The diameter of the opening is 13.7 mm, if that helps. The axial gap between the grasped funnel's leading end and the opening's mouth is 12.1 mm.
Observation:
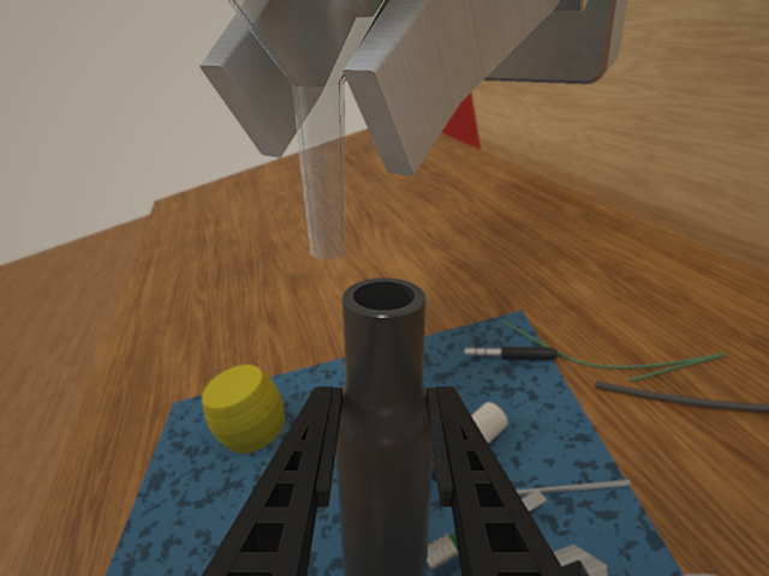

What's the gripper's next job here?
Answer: Shift the grasped funnel 11.4 mm right and 3.4 mm farther from the camera. Then slide it straight in.

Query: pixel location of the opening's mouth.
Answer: [384, 295]

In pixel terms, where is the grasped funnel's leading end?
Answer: [328, 252]

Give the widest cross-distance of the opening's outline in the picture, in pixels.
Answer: 61 px

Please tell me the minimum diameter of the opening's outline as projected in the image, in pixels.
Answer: 28 px

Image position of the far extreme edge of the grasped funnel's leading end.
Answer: [329, 245]

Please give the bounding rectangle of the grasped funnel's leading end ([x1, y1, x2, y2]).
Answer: [310, 245, 346, 259]

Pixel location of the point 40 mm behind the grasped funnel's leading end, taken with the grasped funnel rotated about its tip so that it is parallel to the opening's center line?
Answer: [316, 34]

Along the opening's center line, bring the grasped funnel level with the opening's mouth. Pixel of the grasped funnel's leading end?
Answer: [331, 304]
